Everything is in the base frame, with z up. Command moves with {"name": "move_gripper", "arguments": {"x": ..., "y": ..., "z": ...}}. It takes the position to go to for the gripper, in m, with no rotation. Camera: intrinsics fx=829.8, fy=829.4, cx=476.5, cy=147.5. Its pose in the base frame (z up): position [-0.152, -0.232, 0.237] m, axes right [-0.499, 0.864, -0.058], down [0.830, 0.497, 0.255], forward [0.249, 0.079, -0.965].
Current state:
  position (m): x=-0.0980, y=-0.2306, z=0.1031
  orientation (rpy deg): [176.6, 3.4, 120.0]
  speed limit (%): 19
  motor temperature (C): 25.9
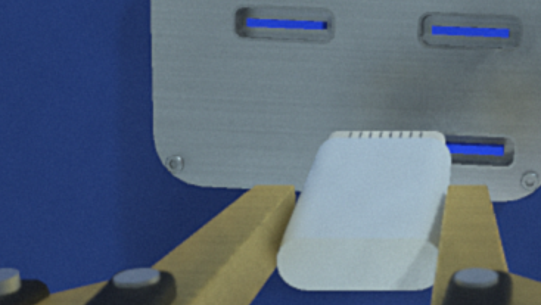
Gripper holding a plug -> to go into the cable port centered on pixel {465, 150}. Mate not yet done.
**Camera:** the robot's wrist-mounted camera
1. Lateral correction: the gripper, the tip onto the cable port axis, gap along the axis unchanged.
{"name": "move_gripper", "arguments": {"x": -0.0991, "y": -0.2158, "z": 0.1037}}
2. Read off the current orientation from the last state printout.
[176.6, 3.4, 120.0]
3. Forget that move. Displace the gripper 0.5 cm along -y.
{"name": "move_gripper", "arguments": {"x": -0.0980, "y": -0.2356, "z": 0.1031}}
